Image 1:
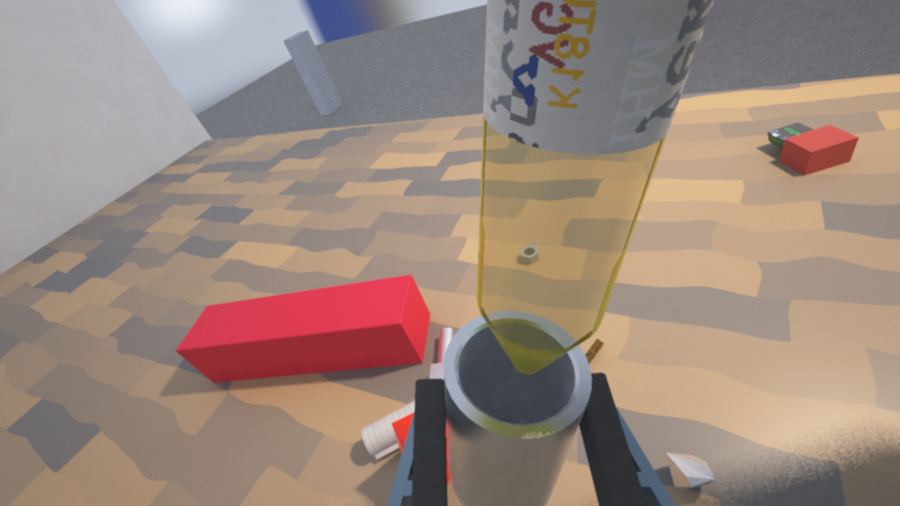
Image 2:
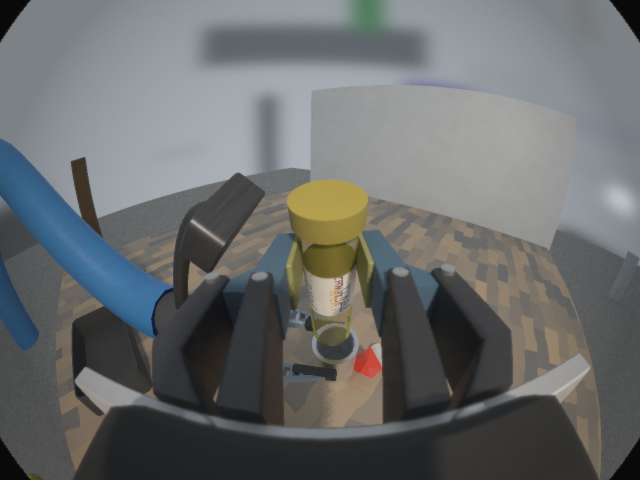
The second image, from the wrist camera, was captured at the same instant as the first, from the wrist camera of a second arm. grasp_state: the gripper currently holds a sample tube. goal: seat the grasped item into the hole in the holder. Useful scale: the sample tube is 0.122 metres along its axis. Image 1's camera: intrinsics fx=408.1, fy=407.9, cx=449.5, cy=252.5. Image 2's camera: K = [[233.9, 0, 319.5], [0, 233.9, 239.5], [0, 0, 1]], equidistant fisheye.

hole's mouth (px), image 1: (516, 365)
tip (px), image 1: (527, 363)
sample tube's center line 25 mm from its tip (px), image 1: (540, 289)
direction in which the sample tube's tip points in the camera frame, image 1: [0.02, 0.76, 0.65]
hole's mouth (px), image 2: (335, 342)
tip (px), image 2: (332, 342)
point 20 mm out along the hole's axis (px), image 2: (335, 331)
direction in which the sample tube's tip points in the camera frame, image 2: [0.05, 0.76, 0.65]
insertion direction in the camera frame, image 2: [0.05, 0.76, 0.65]
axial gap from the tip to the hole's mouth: 4 mm
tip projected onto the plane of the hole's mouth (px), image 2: (332, 344)
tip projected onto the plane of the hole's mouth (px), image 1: (525, 373)

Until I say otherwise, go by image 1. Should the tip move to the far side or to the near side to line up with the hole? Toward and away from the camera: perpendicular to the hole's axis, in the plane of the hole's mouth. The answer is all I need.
far side

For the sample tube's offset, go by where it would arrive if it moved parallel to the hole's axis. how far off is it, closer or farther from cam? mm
closer, 2 mm
